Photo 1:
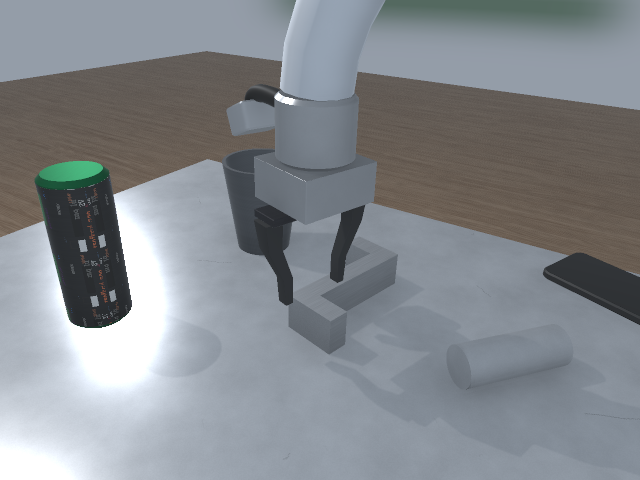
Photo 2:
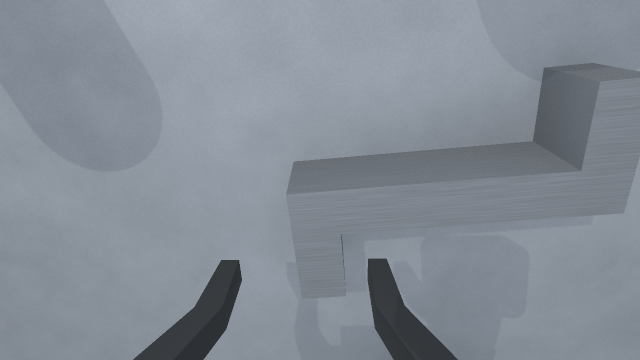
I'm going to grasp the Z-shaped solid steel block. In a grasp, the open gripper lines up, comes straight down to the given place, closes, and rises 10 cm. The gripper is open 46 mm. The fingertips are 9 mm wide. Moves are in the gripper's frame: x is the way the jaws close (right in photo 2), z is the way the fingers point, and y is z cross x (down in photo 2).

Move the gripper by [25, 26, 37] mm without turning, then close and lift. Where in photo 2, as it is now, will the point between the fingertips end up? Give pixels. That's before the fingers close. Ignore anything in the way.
[363, 265]

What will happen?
A finger hits the Z-shaped solid steel block on the way in.
